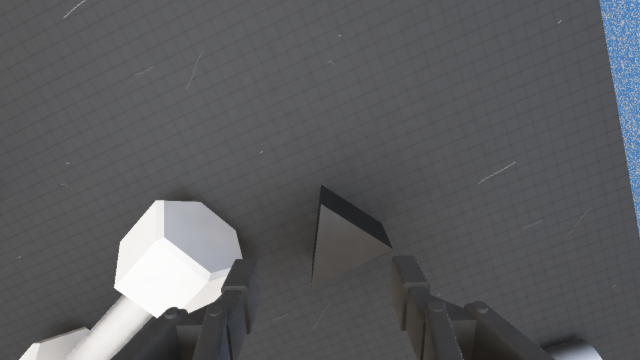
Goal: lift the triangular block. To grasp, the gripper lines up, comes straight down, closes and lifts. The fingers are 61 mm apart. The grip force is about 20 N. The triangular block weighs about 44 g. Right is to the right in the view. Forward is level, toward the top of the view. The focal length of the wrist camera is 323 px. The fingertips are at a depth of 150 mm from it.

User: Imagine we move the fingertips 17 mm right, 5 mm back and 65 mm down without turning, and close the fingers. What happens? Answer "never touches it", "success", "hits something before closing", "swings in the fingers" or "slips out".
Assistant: success
